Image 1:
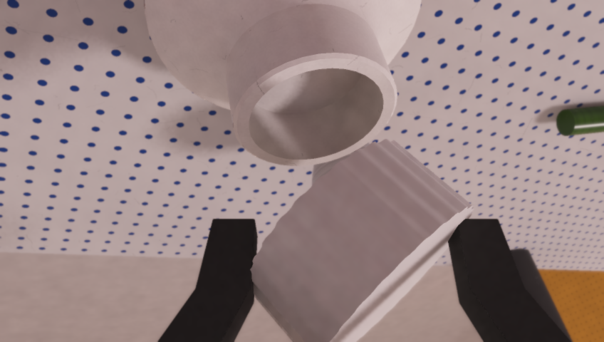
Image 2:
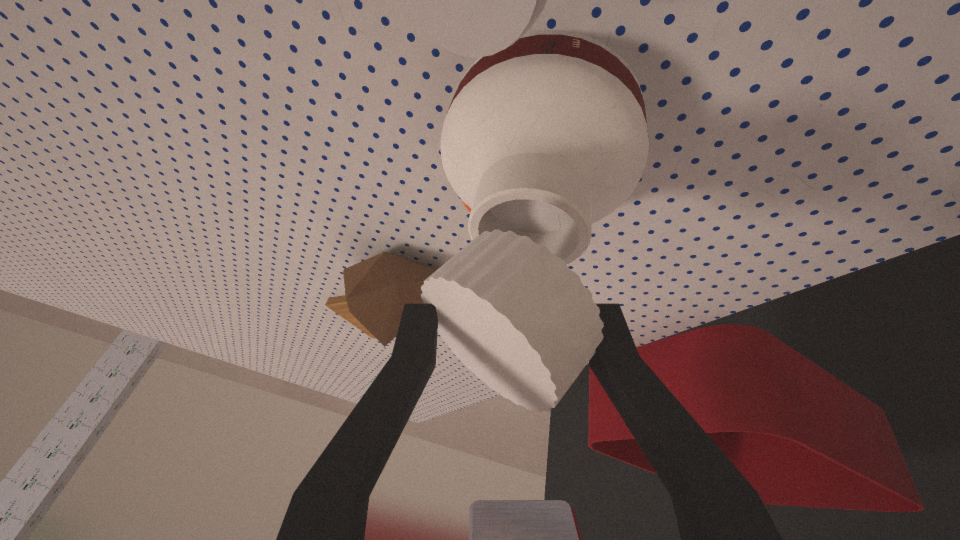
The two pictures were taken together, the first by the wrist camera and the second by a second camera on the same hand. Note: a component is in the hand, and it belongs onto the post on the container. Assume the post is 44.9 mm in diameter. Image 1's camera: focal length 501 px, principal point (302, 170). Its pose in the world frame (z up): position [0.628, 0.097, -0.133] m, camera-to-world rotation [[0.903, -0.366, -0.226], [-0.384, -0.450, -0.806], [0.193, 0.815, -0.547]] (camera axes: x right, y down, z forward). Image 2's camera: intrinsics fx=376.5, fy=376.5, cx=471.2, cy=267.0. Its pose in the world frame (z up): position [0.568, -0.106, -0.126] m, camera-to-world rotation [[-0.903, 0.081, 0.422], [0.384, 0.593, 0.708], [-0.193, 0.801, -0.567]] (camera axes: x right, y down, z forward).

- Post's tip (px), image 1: (316, 118)
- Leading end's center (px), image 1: (328, 220)
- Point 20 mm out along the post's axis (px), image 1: (333, 180)
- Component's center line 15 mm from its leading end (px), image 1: (372, 264)
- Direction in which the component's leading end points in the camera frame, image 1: [-0.66, -0.64, 0.39]
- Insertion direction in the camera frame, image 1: [-0.19, -0.81, 0.55]
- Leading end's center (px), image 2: (529, 296)
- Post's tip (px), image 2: (527, 236)
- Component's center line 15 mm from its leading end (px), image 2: (499, 328)
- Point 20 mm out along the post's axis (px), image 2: (520, 280)
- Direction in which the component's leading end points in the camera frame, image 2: [0.66, -0.59, 0.46]
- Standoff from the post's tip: 28 mm
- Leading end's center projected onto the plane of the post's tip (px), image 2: (537, 229)
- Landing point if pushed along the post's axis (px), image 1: (305, 130)
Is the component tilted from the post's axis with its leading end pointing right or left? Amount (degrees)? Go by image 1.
30 degrees left
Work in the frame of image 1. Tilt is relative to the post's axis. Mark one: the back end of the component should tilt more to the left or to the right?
left
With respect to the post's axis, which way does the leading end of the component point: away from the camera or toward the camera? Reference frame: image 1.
Toward
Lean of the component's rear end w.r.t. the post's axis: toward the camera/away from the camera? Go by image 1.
Away
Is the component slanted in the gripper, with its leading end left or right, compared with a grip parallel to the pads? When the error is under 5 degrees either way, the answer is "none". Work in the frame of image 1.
Left
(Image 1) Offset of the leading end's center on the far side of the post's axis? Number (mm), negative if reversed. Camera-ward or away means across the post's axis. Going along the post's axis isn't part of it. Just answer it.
4
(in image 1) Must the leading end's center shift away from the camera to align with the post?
No
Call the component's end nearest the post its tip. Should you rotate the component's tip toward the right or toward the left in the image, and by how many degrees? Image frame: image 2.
Toward the left, 30°
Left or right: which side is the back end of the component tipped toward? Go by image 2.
Left
